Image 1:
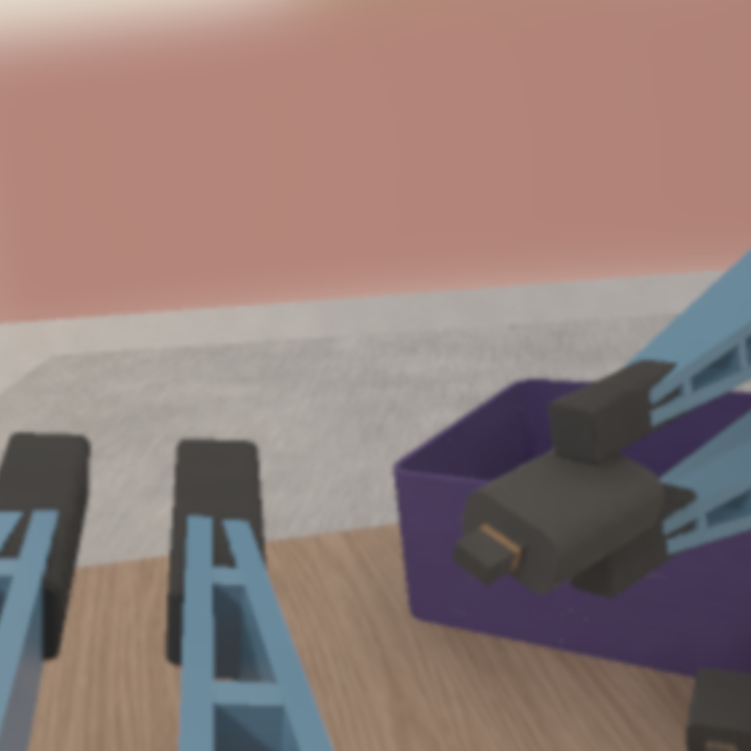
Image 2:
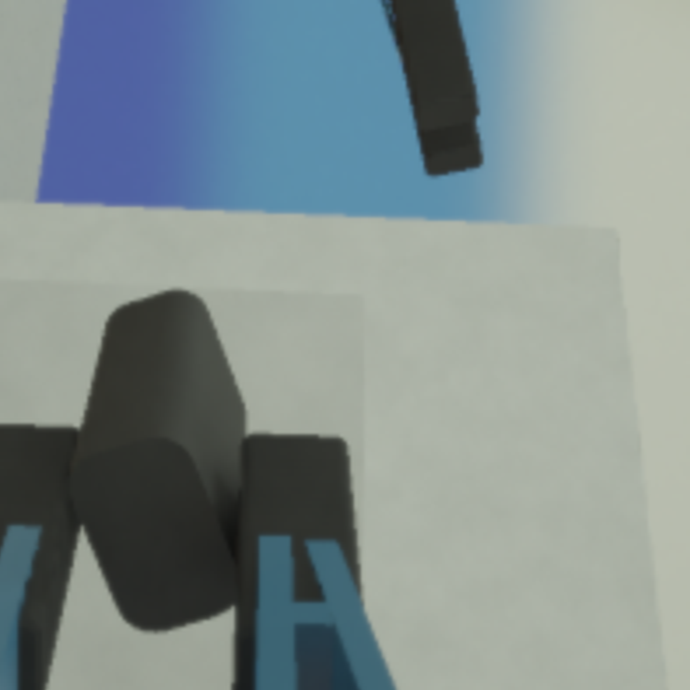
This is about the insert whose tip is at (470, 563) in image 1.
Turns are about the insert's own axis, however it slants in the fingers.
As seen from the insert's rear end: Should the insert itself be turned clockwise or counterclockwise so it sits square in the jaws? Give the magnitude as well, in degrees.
clockwise, 21°
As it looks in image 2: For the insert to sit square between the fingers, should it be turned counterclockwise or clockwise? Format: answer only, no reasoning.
clockwise
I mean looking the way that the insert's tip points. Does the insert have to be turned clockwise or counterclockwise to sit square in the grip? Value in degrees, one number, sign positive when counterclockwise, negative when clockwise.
-21
